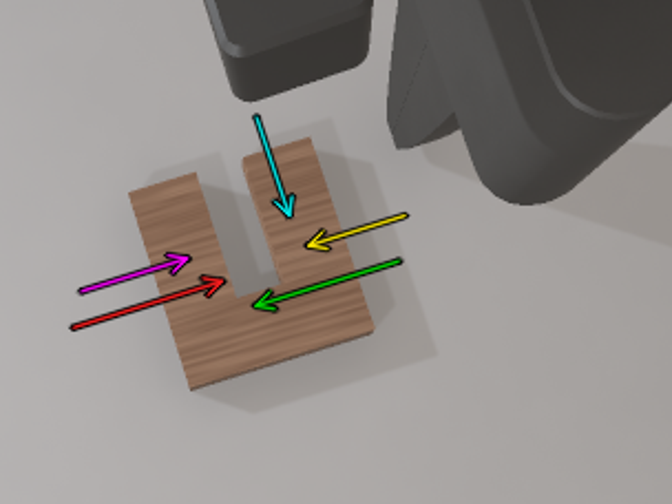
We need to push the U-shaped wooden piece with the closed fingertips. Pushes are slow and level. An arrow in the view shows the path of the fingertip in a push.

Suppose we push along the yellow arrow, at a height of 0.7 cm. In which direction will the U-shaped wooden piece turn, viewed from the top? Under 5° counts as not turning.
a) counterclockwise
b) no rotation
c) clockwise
b
